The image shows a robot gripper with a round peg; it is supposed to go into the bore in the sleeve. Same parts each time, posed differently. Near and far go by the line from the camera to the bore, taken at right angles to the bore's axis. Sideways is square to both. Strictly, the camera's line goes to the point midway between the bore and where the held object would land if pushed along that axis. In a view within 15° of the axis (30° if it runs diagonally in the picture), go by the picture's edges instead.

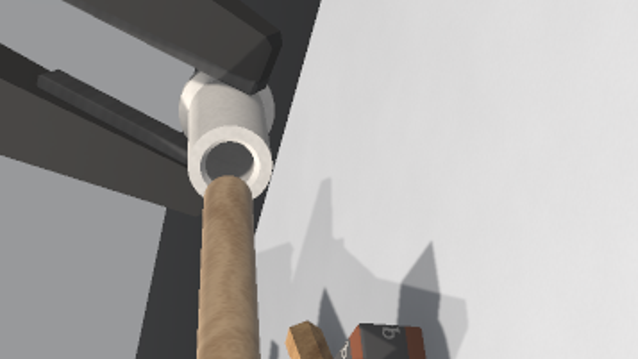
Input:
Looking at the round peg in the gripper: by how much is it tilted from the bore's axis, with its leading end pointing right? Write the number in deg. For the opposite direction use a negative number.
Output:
1
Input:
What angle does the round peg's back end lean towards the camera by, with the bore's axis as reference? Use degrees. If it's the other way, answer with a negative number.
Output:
1
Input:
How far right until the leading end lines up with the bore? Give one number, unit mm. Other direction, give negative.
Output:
0.5
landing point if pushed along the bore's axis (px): [226, 176]
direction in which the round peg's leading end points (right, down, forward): [0.00, -0.55, 0.84]

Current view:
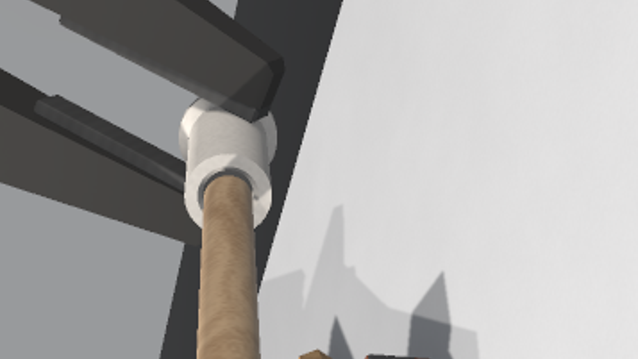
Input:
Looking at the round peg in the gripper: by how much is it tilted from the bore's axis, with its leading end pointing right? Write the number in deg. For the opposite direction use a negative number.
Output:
0
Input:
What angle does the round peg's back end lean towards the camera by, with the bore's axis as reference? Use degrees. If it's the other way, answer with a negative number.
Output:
0
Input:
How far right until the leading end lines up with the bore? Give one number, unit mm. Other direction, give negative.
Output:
0.0
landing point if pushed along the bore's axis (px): [228, 196]
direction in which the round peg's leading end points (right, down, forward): [0.00, -0.55, 0.84]

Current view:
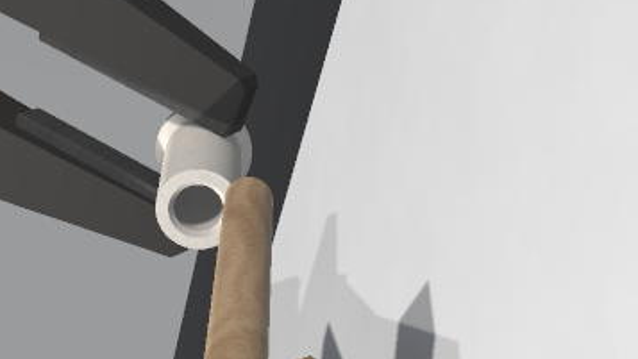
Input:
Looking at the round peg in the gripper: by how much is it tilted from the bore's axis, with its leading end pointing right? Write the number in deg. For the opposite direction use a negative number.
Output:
2
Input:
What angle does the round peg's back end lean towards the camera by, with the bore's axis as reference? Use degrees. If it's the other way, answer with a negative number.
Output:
0
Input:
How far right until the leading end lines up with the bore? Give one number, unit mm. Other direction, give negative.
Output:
-6.5
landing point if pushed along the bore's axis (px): [248, 191]
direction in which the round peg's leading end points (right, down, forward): [0.05, -0.54, 0.84]

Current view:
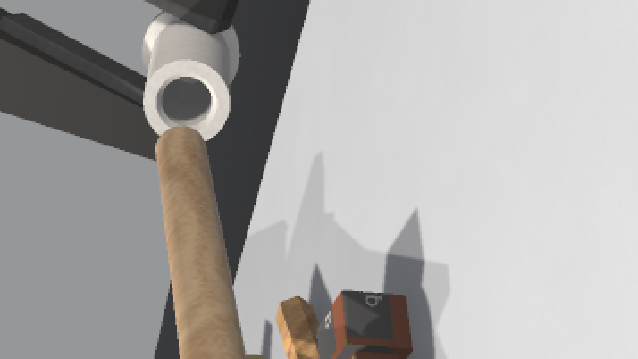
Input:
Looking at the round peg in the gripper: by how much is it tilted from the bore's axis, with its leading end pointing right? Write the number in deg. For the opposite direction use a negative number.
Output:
-7
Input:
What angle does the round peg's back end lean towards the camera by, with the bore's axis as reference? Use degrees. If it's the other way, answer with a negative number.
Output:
-6
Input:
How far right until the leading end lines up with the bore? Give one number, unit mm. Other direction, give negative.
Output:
0.2
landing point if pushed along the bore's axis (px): [183, 122]
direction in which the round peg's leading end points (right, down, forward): [-0.11, -0.65, 0.75]

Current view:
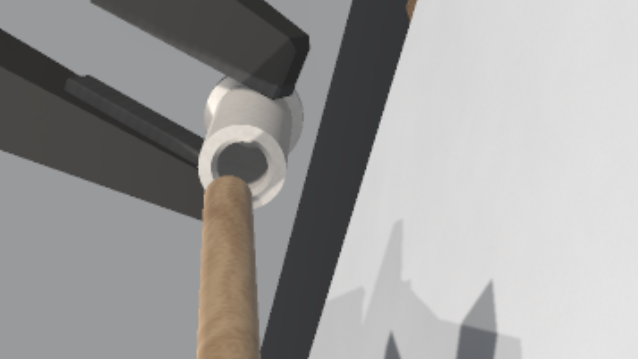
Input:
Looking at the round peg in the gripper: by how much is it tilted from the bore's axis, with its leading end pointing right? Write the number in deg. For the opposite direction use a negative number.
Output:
-6
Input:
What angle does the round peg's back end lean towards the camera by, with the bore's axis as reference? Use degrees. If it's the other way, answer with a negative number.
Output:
-1
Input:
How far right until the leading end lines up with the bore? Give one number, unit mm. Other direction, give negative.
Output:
0.8
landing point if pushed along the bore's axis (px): [229, 194]
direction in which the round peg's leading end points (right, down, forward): [0.00, -0.55, 0.84]

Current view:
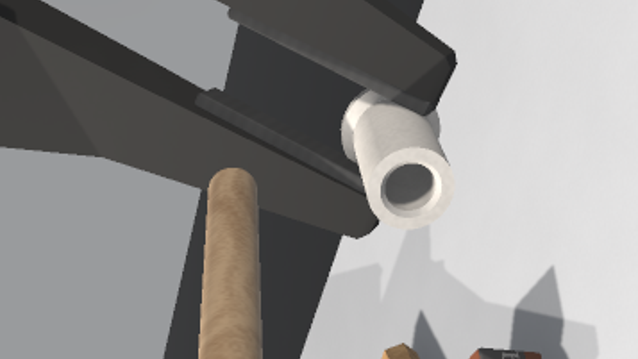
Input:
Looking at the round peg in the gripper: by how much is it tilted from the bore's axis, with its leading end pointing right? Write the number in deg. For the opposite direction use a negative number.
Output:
1
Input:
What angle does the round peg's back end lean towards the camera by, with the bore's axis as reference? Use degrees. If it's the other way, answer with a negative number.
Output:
-1
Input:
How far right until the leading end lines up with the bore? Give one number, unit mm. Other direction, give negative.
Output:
22.3
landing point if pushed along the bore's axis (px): [232, 184]
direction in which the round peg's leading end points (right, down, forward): [0.01, -0.56, 0.83]

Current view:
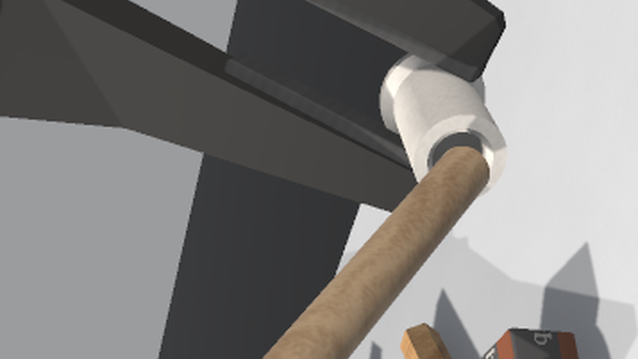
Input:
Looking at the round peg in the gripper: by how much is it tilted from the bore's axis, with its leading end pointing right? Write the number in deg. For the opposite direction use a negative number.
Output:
30
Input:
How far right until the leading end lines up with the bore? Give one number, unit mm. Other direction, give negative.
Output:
0.0
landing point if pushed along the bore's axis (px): [460, 160]
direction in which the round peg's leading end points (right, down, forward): [0.51, -0.58, 0.64]
